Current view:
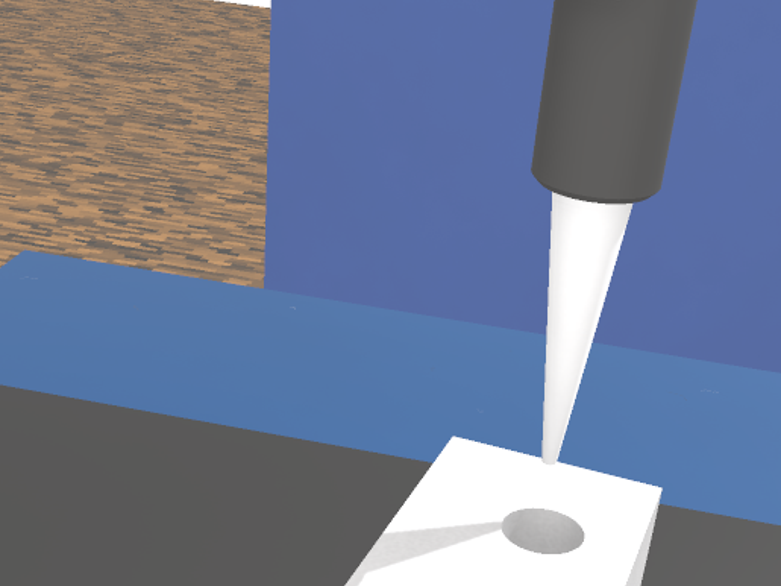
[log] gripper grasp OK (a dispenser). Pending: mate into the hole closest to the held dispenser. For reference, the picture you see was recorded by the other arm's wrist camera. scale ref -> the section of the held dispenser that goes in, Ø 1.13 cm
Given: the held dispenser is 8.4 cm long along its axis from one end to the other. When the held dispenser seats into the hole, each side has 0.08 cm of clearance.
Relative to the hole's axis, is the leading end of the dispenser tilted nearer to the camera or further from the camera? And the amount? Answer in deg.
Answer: 0.0 deg
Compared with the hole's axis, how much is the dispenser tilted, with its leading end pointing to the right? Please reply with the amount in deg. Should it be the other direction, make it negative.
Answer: 0.0
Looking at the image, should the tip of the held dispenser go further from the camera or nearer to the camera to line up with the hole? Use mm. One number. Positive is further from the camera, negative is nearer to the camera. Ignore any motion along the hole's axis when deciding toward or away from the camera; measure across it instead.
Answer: -3.7
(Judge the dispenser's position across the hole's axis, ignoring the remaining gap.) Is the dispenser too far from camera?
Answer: Yes
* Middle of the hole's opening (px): (542, 530)
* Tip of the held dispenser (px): (549, 461)
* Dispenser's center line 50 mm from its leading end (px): (603, 130)
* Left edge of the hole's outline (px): (501, 523)
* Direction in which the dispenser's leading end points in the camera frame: [-0.09, 0.84, 0.53]
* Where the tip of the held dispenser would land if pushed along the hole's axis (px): (539, 517)
